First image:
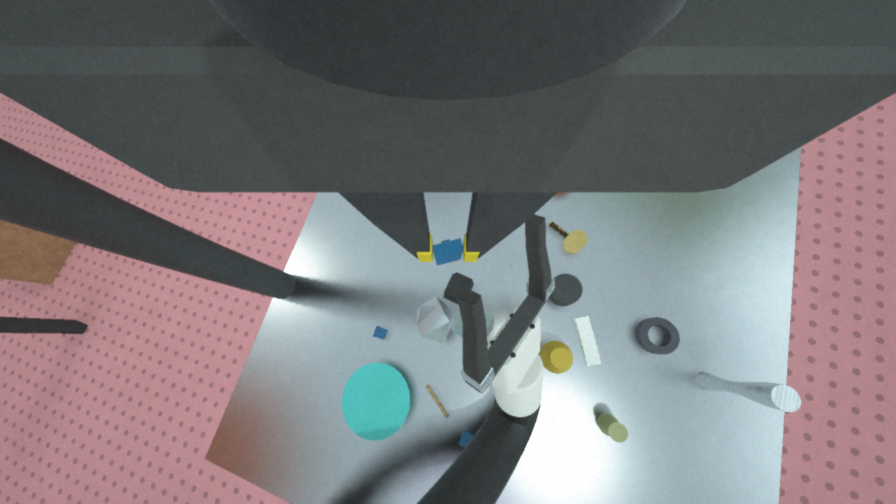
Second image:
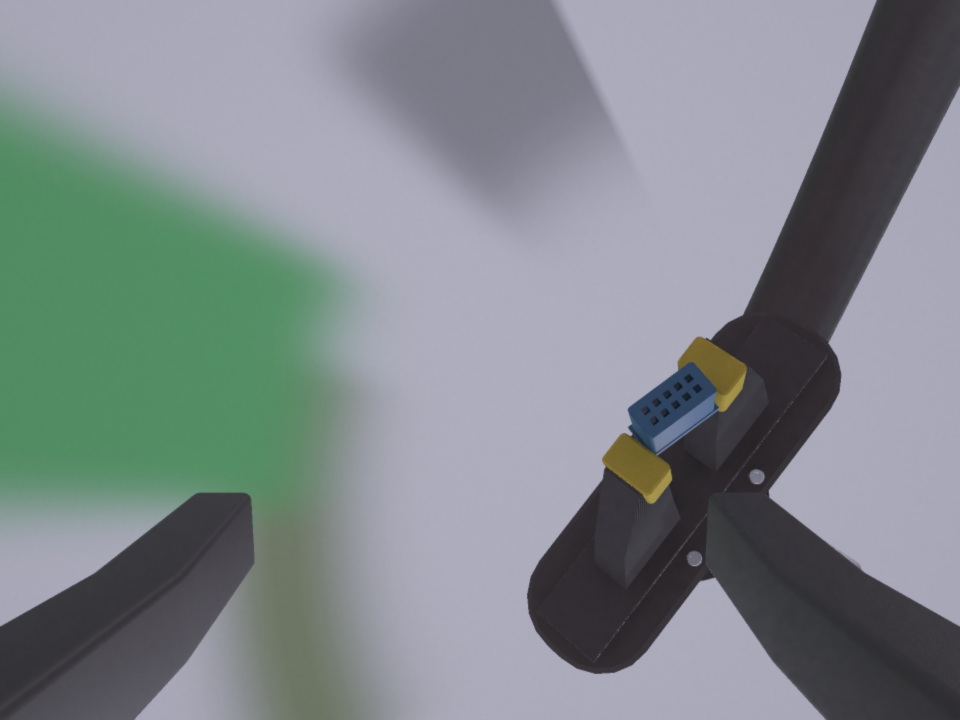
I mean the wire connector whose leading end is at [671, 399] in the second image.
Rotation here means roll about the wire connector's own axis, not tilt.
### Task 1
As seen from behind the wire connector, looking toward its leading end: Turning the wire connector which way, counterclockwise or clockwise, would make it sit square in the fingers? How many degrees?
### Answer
clockwise, 15 degrees
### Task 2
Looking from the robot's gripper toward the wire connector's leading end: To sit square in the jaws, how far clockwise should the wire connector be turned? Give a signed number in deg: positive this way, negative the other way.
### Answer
15
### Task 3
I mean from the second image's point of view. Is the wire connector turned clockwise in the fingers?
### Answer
yes
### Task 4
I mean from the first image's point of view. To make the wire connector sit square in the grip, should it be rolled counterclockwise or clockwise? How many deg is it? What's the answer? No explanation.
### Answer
clockwise, 15 degrees
